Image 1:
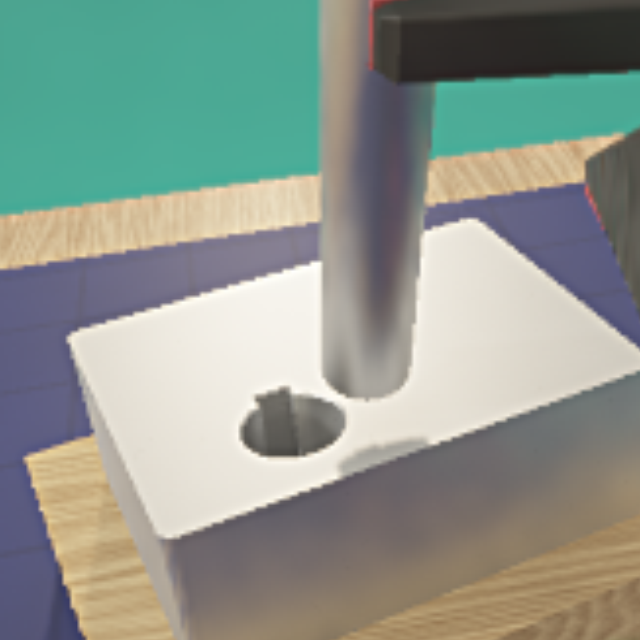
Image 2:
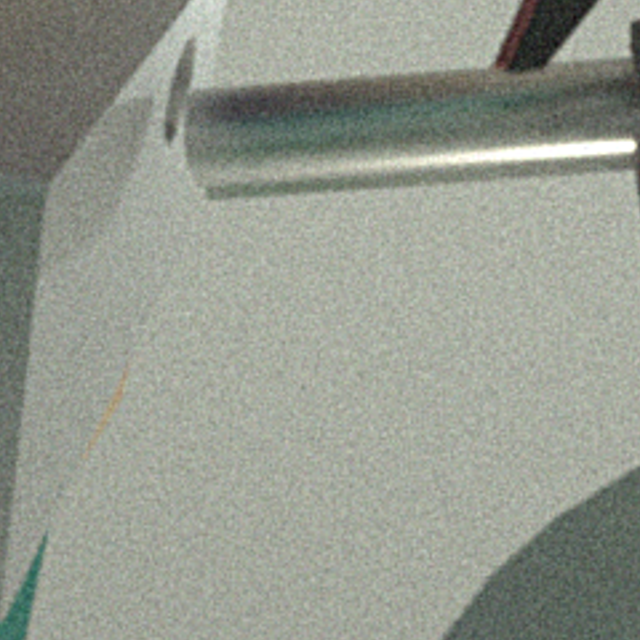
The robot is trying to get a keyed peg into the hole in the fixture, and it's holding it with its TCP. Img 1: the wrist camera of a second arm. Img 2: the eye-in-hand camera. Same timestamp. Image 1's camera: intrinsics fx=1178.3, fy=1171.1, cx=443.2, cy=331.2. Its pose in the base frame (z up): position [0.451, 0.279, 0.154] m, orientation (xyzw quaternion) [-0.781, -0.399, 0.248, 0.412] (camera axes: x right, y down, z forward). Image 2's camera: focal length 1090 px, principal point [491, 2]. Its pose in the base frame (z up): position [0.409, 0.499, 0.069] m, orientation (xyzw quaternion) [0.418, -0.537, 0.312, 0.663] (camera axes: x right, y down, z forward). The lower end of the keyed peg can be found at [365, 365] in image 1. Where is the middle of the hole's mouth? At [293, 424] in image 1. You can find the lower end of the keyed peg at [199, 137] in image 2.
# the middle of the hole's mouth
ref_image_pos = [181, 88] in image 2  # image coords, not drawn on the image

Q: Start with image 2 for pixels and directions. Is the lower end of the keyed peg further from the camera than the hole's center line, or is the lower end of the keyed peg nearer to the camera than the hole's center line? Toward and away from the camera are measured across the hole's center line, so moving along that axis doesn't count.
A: Nearer
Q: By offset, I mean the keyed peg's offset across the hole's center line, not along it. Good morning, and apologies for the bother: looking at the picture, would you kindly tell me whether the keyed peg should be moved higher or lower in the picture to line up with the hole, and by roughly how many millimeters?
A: Higher, by 7.2 mm
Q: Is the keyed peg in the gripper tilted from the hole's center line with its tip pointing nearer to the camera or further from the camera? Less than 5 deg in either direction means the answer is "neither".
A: Further
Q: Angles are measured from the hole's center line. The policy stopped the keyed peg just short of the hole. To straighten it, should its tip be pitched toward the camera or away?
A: Its tip should be pitched toward the camera.
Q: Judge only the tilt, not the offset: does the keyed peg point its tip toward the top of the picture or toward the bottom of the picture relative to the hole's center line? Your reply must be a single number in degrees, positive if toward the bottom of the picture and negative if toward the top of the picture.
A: 16
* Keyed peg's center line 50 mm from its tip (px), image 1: [375, 140]
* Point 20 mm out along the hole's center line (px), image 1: [277, 326]
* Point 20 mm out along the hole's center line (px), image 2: [296, 113]
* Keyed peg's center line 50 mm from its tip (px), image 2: [512, 114]
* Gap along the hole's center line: 7.0 mm
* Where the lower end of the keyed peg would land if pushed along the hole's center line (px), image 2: [155, 128]
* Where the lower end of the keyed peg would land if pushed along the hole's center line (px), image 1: [369, 397]
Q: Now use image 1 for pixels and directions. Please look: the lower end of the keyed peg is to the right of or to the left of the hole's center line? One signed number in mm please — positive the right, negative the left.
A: 13.6
